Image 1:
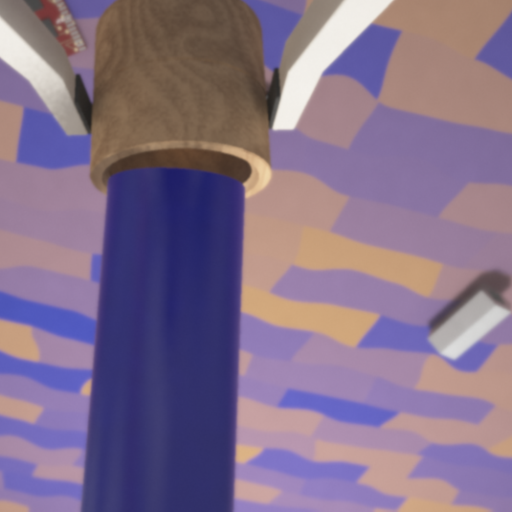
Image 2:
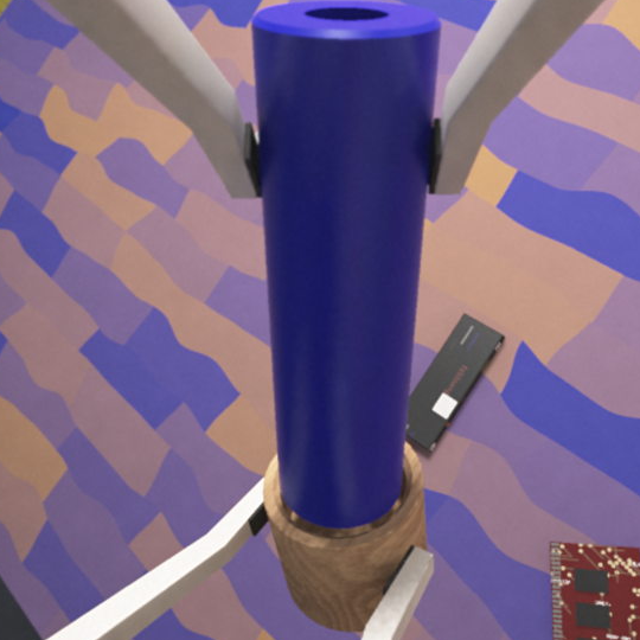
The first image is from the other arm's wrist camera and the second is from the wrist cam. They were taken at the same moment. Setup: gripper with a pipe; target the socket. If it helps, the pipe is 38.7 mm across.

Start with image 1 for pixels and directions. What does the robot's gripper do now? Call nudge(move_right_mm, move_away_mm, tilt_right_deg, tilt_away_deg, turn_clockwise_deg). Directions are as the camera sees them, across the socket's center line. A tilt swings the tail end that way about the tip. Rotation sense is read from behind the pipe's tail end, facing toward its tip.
nudge(1.2, 2.0, 4, -6, 0)
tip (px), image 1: (176, 187)
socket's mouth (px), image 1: (180, 181)
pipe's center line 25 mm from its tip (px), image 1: (171, 275)
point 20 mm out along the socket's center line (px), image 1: (181, 248)
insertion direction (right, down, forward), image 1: [-0.01, -0.96, 0.29]
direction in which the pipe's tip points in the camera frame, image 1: [0.05, -0.98, 0.18]
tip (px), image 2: (340, 478)
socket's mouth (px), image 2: (342, 478)
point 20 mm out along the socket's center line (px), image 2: (334, 435)
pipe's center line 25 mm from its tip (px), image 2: (341, 419)
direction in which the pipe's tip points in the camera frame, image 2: [-0.01, 0.83, 0.55]
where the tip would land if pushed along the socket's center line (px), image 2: (341, 484)
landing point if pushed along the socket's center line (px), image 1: (176, 178)
